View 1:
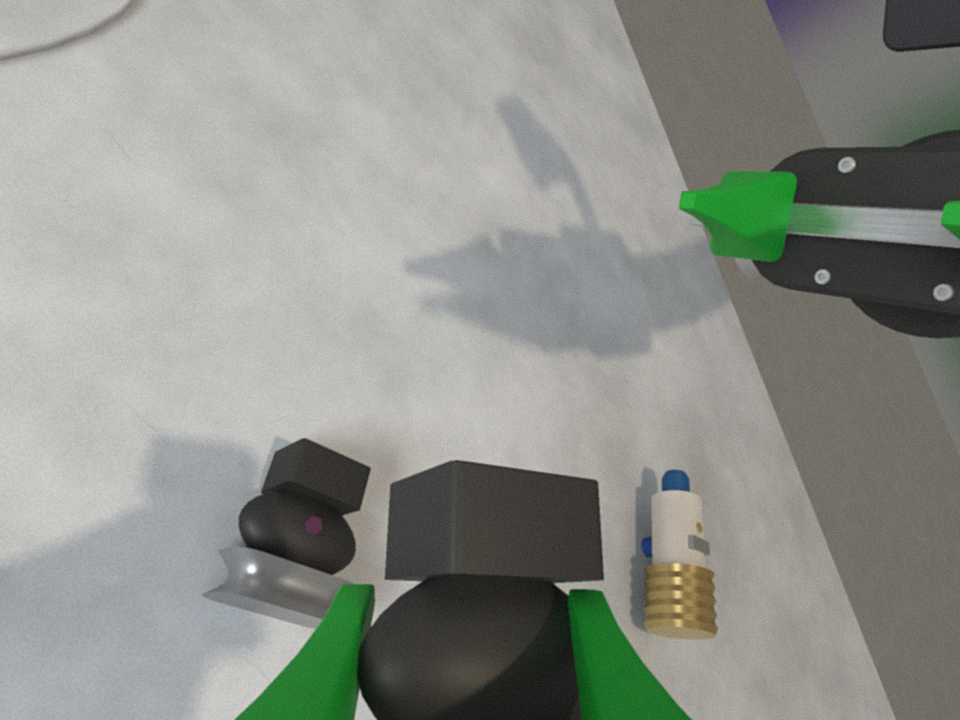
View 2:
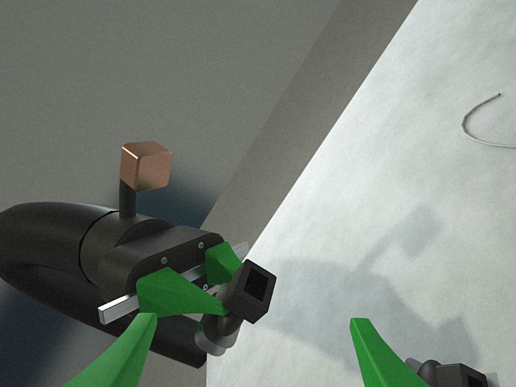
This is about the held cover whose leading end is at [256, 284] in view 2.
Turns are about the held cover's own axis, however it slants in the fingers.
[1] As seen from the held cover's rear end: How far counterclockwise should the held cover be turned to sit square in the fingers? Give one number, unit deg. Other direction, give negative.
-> 31
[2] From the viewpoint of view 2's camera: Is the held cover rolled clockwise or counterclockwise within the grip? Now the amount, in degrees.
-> 31° counterclockwise
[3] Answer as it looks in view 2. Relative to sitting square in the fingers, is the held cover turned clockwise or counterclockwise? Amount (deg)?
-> 31° counterclockwise
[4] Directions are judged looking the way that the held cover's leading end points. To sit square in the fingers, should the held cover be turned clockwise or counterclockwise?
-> Counterclockwise
